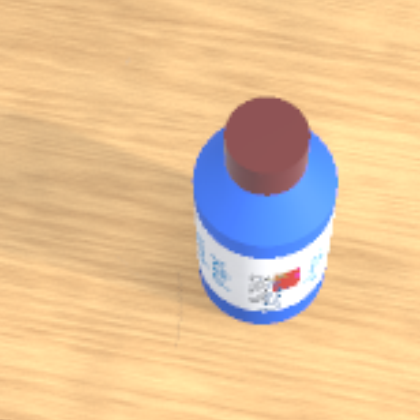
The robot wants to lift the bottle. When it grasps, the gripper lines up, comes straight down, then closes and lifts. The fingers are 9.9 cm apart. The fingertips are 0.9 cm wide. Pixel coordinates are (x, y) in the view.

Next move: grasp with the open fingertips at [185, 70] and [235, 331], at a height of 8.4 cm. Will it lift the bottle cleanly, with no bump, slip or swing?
No
